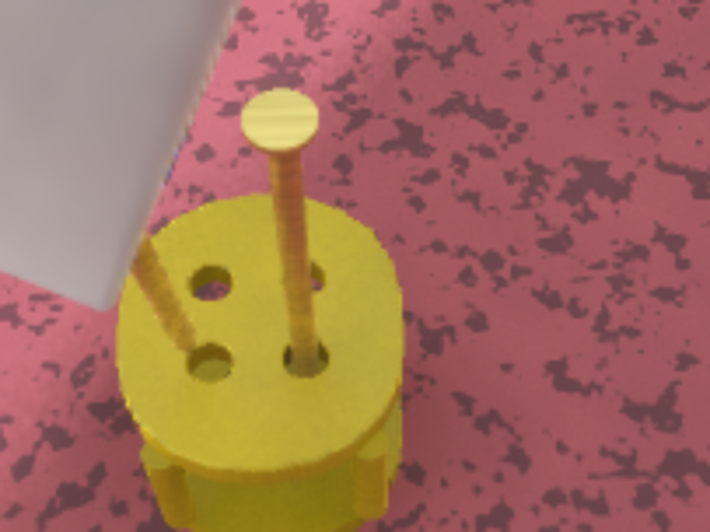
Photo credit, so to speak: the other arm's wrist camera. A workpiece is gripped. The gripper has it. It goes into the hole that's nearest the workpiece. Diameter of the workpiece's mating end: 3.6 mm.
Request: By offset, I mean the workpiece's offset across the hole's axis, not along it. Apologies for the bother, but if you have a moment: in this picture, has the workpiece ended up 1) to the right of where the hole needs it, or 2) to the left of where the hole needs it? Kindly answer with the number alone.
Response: 2
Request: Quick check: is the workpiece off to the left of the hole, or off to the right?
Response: It's off to the left.
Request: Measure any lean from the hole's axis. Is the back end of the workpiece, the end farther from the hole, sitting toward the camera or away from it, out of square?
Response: Toward the camera
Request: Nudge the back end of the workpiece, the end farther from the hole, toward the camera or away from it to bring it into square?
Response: Away from it
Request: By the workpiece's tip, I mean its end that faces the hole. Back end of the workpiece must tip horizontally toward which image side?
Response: Right
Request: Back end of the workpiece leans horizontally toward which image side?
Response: Left
